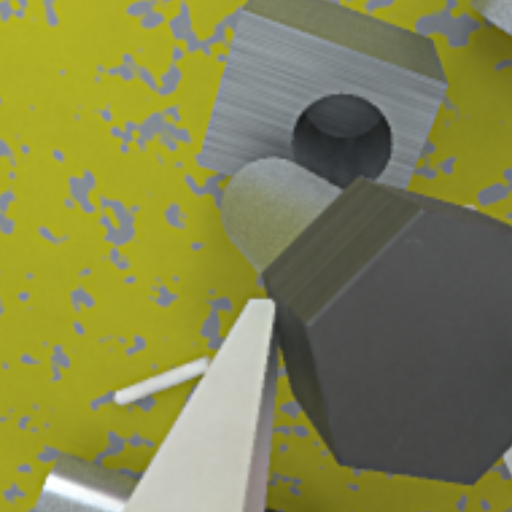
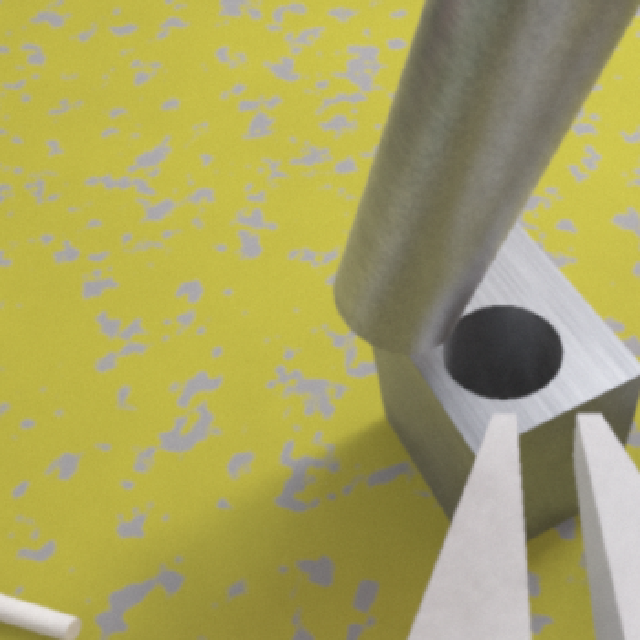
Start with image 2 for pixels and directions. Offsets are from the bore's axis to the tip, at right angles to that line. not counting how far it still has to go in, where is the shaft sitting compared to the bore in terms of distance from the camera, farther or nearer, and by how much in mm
farther, 3 mm

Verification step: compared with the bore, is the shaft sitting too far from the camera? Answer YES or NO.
YES

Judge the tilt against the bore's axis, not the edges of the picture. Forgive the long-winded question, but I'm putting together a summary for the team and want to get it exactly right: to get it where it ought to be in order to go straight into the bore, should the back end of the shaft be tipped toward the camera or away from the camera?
Away

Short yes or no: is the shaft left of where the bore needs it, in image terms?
Yes

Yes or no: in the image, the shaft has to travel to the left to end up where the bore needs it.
No

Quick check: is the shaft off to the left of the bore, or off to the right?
It's off to the left.

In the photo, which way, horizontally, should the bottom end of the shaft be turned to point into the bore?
Right

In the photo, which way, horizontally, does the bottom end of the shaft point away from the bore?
Left

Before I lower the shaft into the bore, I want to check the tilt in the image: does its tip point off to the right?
No
